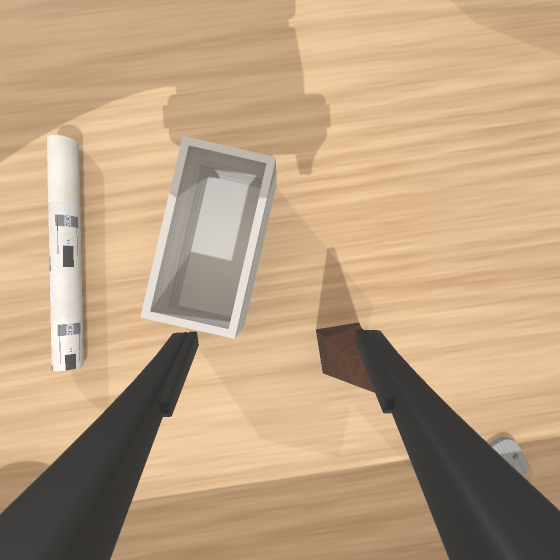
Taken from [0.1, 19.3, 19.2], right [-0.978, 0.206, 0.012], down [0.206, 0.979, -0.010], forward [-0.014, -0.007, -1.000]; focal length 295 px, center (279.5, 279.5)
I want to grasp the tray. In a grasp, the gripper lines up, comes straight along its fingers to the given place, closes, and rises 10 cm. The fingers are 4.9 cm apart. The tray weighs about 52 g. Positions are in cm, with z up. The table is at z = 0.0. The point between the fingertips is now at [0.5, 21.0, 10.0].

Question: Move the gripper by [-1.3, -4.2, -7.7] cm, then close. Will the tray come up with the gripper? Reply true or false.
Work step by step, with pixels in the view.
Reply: Open fingertips: [240, 236] and [325, 235]
Their height above the table: 2.3 cm
Way in: clear.
The fingers overlap it by 2.6 cm from their tips.
Width at the pads: 0.4 cm
Once gripped, the pads press on it head-on.
Weight: about 52 g
Center of mass: [218, 244]
The pads can hold that.
Answer: true

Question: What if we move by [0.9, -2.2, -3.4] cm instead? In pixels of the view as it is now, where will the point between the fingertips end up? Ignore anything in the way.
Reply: [245, 276]

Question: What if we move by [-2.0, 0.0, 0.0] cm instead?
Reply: [339, 323]

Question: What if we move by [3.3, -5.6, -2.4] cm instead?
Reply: [165, 203]

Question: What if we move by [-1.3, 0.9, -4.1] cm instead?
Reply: [310, 333]

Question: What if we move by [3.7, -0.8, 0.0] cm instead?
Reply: [155, 336]

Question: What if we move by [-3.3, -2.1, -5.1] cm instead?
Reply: [333, 261]

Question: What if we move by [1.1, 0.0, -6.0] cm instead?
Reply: [256, 320]

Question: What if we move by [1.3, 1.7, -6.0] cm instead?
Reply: [258, 353]
